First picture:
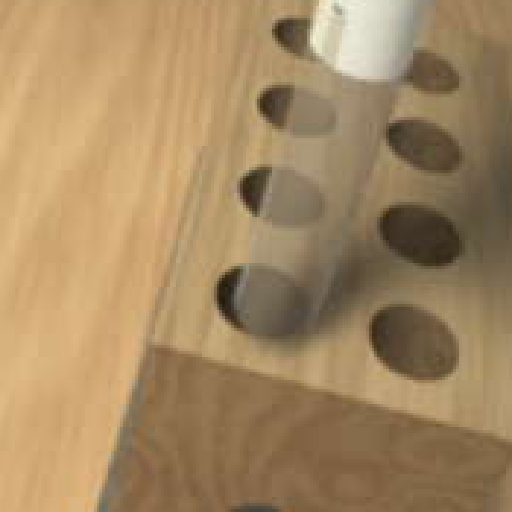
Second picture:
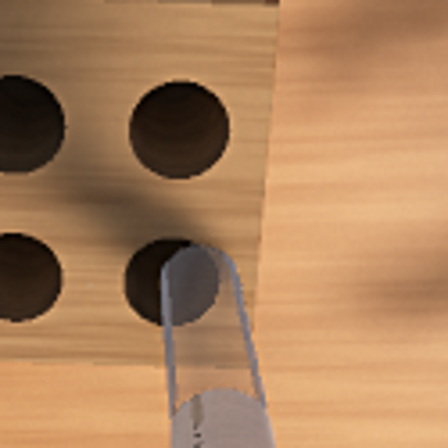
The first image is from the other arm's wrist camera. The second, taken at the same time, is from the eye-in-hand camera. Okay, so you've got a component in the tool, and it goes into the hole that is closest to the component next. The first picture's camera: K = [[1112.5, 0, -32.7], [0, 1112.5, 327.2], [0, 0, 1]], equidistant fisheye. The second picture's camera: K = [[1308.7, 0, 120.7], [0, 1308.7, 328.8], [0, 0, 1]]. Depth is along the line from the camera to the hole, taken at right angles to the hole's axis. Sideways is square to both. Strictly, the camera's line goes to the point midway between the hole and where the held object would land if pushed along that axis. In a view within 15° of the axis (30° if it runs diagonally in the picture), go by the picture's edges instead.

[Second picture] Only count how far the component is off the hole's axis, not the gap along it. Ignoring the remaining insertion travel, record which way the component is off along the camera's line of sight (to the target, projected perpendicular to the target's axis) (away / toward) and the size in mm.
Toward, 1 mm
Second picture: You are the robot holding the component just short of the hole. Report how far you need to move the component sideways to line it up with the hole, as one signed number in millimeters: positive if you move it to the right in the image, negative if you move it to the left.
-4 mm
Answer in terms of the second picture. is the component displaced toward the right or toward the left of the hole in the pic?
toward the right
